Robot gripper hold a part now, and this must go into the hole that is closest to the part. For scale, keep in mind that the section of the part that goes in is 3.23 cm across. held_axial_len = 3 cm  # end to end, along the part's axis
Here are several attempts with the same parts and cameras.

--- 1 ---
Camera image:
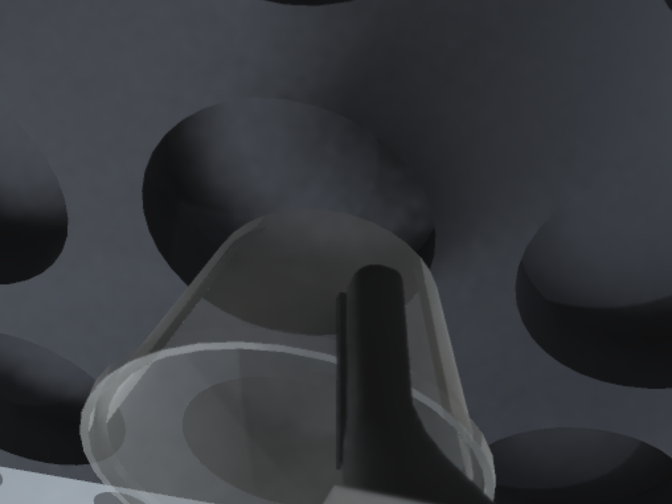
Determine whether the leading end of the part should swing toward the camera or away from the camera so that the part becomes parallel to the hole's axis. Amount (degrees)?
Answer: 0°

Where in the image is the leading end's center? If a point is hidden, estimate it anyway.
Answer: (324, 299)

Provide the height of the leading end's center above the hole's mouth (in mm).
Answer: 11.2 mm

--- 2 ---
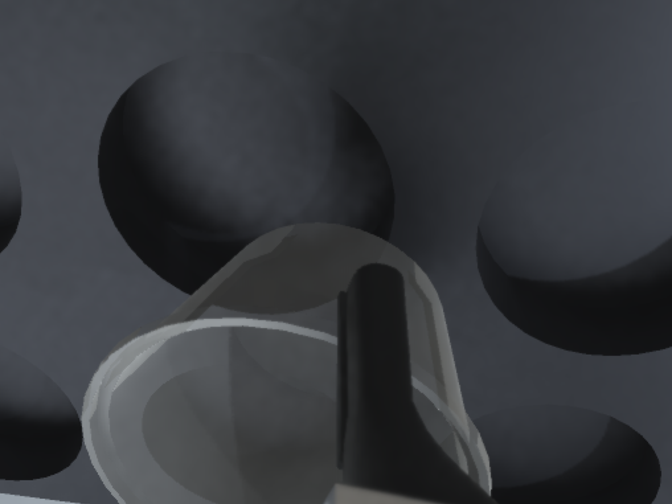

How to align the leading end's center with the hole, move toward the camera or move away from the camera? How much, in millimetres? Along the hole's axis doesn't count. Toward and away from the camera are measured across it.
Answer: toward, 6.2 mm

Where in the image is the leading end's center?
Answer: (332, 319)

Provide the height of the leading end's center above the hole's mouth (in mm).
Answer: 13.5 mm

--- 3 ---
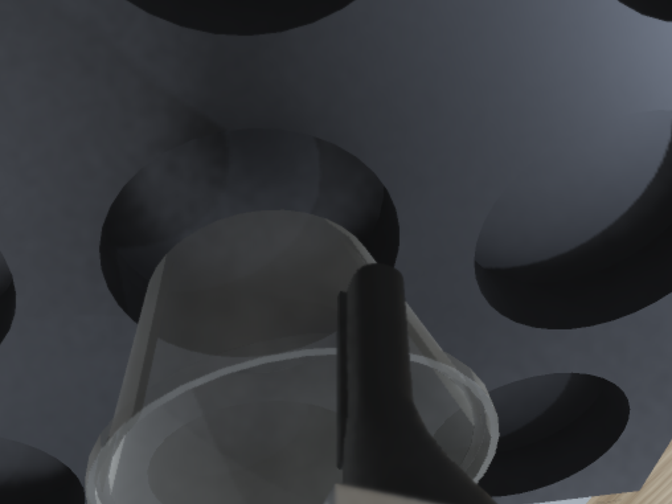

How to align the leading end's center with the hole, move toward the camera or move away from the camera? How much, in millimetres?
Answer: away, 0.7 mm

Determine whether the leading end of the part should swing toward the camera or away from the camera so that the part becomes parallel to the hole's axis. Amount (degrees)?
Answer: away, 2°

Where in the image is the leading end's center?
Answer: (263, 299)

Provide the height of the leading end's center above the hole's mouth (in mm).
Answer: 9.6 mm

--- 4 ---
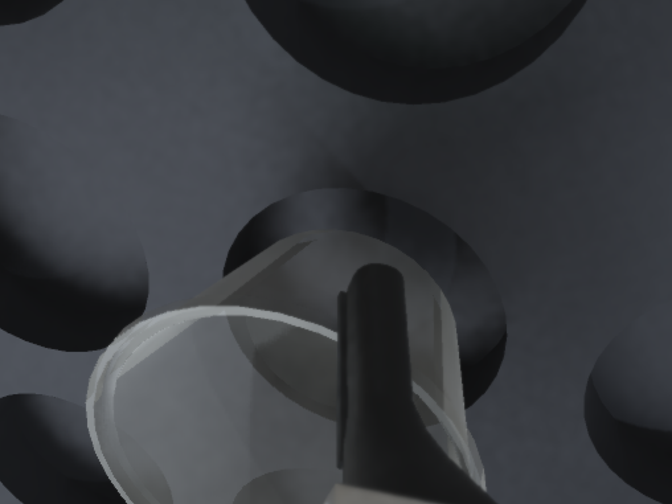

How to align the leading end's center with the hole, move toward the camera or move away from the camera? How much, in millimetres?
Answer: away, 2.0 mm

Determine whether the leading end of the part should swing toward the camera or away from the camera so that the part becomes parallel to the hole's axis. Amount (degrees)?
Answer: 0°

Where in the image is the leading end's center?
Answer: (346, 328)

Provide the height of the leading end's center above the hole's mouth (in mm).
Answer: 4.9 mm

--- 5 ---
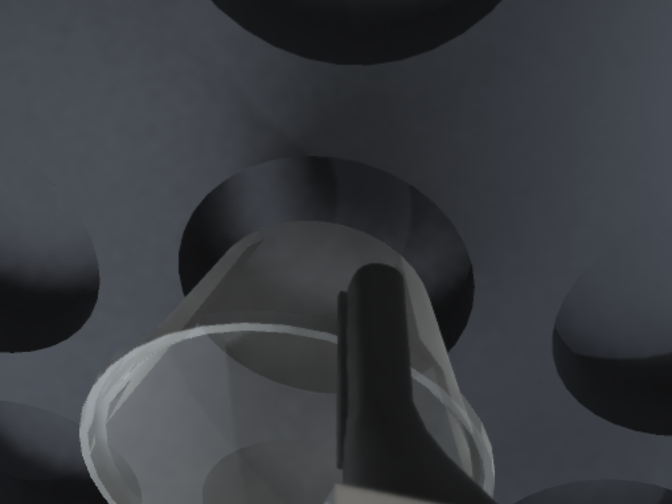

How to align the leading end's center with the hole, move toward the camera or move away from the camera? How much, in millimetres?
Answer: 0.0 mm

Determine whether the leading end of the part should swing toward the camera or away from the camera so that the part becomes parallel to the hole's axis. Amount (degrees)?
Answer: 0°

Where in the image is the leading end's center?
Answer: (319, 315)

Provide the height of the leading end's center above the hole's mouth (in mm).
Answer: 6.0 mm

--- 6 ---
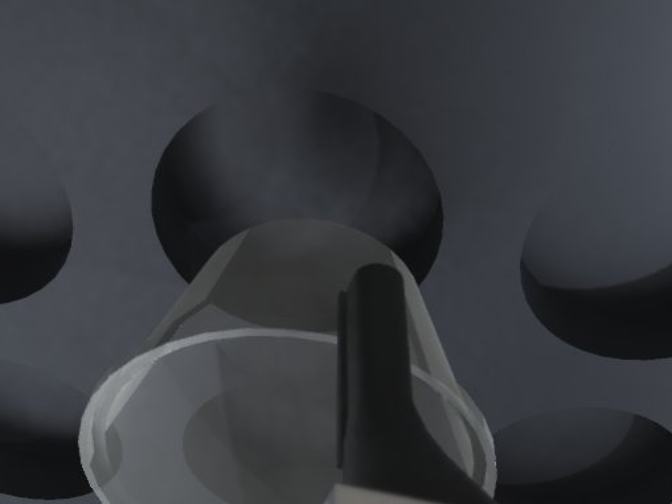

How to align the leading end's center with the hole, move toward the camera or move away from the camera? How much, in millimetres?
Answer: toward, 4.1 mm

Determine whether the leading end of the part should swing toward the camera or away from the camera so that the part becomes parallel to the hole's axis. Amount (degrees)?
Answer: 0°

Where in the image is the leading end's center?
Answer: (309, 312)

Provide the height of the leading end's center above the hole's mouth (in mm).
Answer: 14.5 mm
